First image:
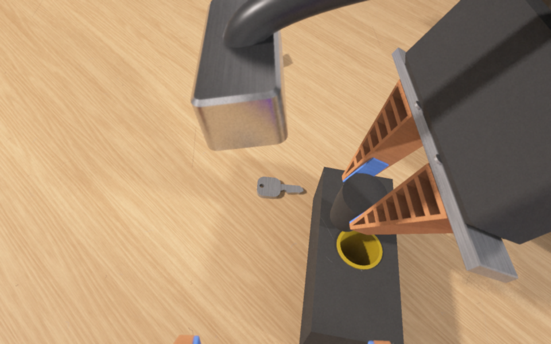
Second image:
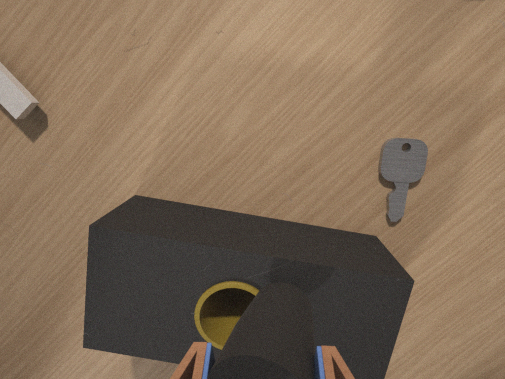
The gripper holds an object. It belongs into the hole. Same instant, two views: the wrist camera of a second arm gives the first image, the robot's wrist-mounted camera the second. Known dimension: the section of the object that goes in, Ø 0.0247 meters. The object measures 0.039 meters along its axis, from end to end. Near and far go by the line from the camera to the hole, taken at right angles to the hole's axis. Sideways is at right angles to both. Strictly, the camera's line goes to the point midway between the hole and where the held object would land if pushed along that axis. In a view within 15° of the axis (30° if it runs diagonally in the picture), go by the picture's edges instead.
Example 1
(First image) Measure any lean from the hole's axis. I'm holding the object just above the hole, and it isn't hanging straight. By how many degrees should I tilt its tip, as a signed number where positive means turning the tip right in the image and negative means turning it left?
7.1°

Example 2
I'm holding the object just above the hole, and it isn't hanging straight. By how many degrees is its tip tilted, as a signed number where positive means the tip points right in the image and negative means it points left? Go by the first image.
-7.1°

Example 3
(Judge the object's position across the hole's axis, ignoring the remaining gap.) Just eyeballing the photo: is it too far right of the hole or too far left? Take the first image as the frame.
It's too far left.

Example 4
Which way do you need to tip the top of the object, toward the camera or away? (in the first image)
away

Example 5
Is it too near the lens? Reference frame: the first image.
No

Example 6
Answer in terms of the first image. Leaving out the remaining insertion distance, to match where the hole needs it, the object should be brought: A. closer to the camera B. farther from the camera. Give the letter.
A

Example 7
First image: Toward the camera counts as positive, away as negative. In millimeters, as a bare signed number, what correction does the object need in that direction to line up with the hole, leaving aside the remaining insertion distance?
10.2
